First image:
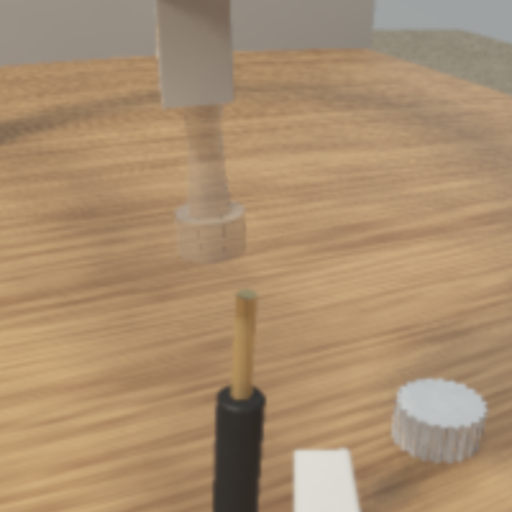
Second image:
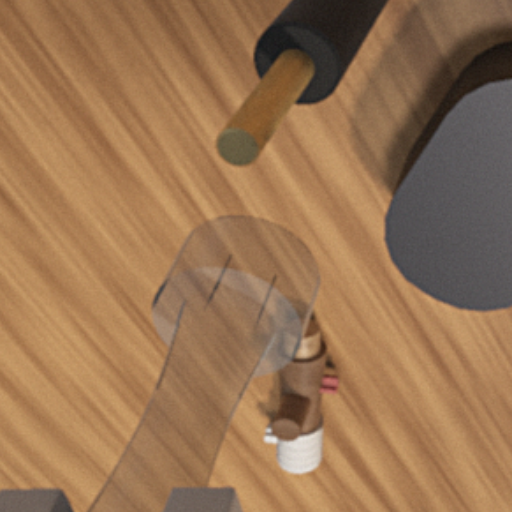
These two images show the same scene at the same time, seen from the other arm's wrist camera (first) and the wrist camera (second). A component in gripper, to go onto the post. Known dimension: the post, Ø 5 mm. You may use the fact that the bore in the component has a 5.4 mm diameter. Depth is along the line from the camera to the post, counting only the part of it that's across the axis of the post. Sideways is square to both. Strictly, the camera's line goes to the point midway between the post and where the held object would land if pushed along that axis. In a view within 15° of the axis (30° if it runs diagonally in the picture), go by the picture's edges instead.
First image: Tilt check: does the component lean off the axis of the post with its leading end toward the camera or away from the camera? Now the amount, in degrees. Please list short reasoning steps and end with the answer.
If it were straight, the component would be seen about 67° from end-on
It's seen about 66° from end-on
Its rear end leans 67 - 66 = 1° toward the camera, so its leading end points away from the camera
Answer: Away, 1°
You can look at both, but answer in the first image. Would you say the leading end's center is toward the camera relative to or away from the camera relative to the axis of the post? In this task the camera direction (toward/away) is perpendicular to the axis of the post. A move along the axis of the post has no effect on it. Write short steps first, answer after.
The first image: leading end at x=212, y=250, post at x=247, y=293
The second image: leading end at x=251, y=269, post at x=236, y=149
Let g be the gap along the axis, d the offset away from the first image's camera, and s the offset to the right in the first image
s ≈ -8.2 mm
In the first image it looks 8.9 mm out along the axis: 0.9 g + 0.44 d + 0.01 s = 8.9
In the second image it looks 8.6 mm across the axis (right is positive): -0.84 d - 0.55 s = 8.6
Solving: g = 12.4 mm, d = -4.9 mm
Answer: Toward
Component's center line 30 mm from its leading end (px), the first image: x=203, y=117
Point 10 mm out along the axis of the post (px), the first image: x=249, y=253
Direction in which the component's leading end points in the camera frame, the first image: [0.02, 0.91, 0.42]
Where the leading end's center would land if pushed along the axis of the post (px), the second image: x=281, y=215
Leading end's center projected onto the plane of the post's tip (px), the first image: x=210, y=300
